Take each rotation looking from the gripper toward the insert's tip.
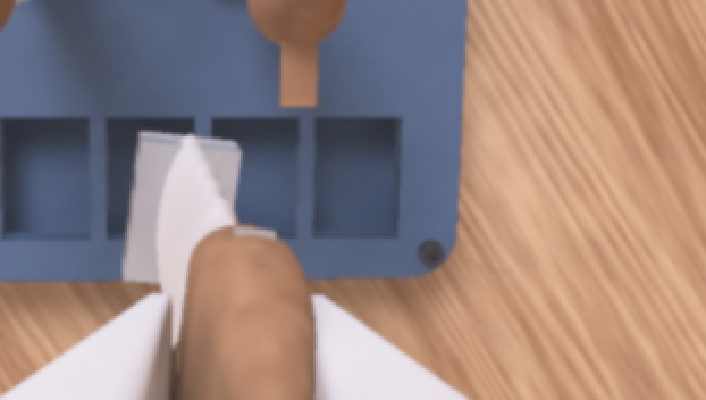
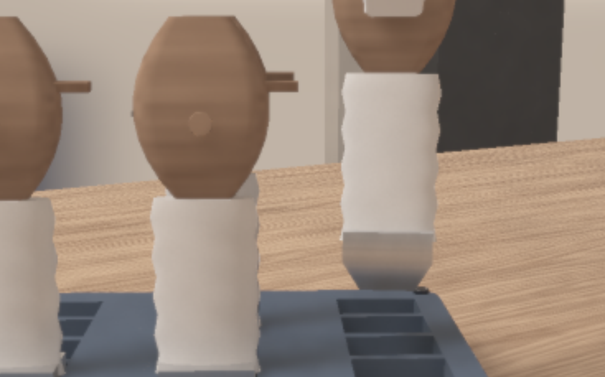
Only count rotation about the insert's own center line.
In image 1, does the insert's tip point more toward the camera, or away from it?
Away
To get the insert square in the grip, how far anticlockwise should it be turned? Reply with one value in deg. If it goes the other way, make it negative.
8
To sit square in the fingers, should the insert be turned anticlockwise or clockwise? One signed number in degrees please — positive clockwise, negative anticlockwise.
-8
